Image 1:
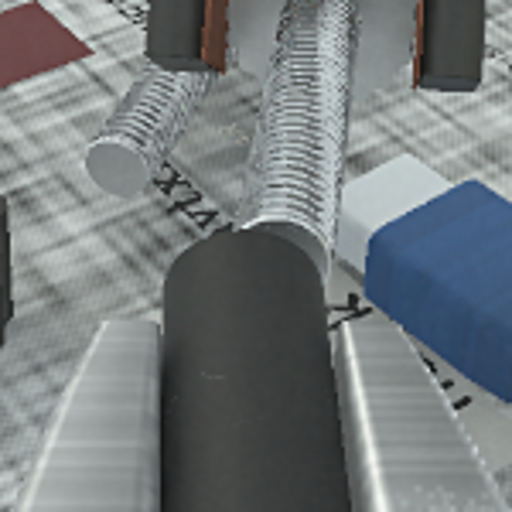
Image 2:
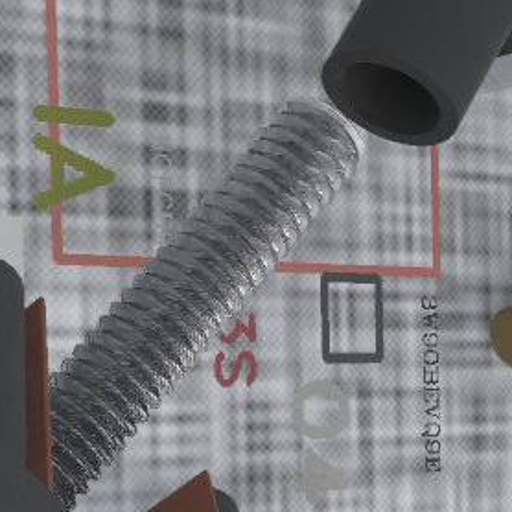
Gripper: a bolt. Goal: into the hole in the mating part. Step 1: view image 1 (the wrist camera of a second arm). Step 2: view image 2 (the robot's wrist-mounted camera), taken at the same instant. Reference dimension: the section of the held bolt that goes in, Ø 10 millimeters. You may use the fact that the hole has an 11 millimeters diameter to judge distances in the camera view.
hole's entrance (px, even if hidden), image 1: (242, 295)
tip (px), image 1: (280, 261)
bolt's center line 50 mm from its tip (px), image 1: (318, 31)
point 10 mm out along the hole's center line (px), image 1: (238, 228)
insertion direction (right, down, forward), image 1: [0.00, 0.43, -0.90]
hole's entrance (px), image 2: (388, 99)
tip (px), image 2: (325, 130)
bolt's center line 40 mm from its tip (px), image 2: (66, 437)
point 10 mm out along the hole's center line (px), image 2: (342, 181)
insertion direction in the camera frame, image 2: [0.50, -0.84, 0.19]
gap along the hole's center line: 0.65 cm
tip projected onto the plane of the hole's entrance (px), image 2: (355, 78)
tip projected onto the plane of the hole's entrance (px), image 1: (284, 306)
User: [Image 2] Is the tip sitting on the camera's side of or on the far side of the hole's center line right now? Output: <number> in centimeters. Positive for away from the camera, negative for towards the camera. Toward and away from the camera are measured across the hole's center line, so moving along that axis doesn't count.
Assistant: -0.08
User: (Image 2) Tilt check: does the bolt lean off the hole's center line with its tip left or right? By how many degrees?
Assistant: right, 9.6 deg
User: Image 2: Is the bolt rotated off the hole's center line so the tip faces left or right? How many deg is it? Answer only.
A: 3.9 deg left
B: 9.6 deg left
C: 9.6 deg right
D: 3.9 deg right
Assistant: C
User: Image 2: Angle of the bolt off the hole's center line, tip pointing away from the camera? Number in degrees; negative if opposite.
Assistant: 0.7
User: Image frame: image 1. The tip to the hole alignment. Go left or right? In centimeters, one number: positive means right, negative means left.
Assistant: -0.36
